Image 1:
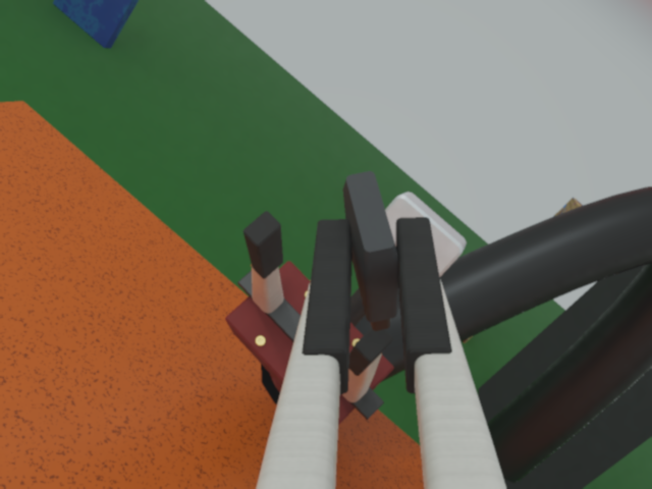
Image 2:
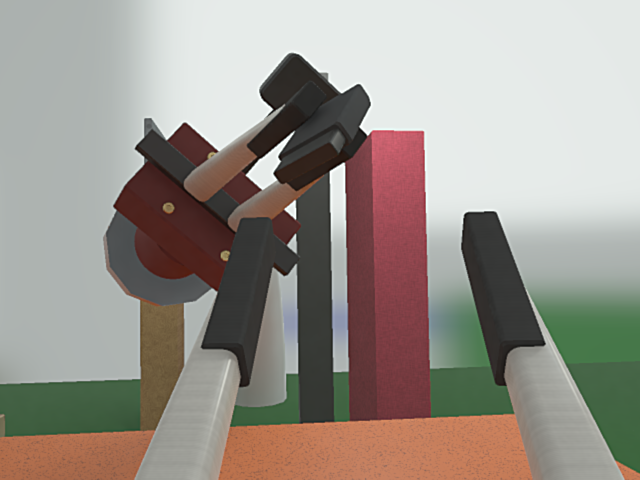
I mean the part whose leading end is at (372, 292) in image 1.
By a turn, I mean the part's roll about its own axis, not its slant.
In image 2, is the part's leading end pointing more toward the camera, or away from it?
Toward

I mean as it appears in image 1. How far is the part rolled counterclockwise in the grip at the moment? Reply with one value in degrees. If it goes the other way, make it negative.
12

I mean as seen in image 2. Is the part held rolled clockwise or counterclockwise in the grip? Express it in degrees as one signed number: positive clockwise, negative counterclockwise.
12
